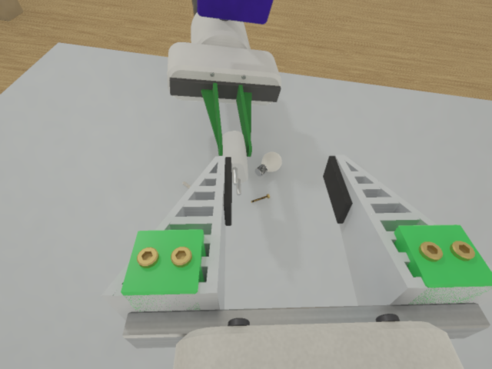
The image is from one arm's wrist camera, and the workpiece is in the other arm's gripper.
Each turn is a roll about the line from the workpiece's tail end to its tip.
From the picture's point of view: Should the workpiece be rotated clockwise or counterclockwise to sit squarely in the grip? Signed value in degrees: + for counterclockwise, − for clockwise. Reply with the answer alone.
-18

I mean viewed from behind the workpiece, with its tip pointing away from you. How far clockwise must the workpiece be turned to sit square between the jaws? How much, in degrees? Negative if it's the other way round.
-18

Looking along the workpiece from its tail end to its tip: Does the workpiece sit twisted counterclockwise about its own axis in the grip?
no

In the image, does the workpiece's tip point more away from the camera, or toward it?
toward

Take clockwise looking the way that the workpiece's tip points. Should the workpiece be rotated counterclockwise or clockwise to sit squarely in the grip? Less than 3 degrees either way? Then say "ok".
counterclockwise
